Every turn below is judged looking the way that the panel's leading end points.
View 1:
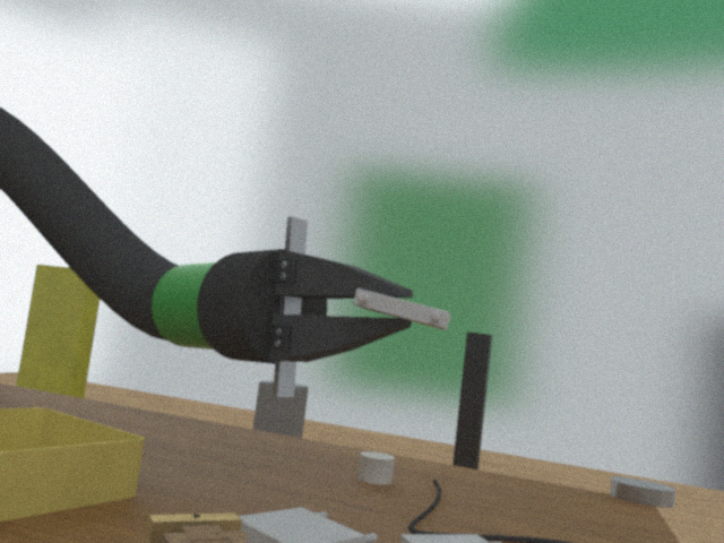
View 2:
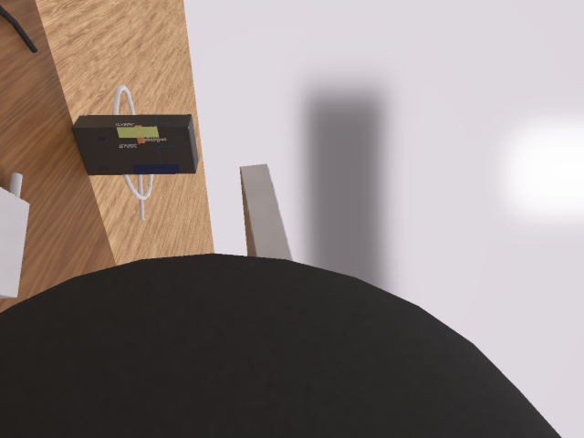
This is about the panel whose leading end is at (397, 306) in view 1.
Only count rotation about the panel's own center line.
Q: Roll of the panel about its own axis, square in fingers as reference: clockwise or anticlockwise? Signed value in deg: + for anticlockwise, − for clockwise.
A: 11.3

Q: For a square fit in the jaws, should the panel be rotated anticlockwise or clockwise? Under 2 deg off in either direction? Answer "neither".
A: clockwise
